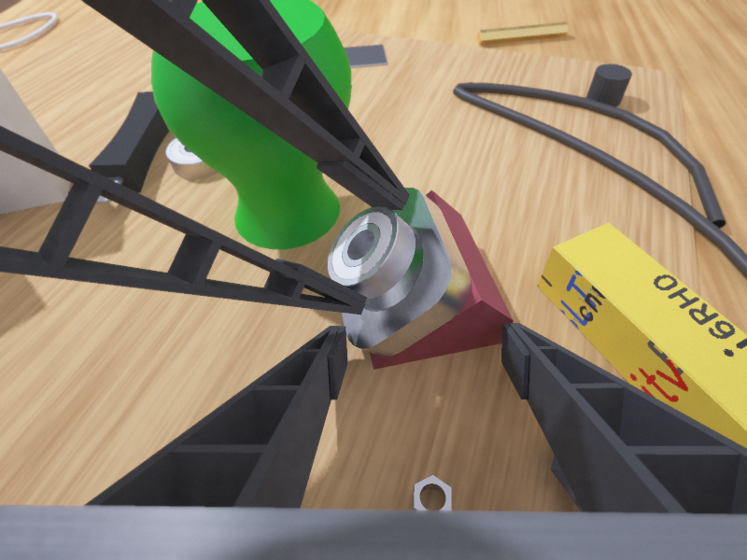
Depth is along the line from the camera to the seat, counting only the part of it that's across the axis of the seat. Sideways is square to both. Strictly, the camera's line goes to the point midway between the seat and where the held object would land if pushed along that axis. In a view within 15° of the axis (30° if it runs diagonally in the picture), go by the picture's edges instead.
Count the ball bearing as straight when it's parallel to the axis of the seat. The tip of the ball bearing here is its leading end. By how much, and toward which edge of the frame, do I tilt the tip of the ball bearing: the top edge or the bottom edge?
5° toward the top edge
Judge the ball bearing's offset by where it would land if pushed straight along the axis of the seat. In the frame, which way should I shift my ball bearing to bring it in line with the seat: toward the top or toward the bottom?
bottom
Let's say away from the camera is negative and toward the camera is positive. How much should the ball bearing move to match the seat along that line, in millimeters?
-2 mm
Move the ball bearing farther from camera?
Yes
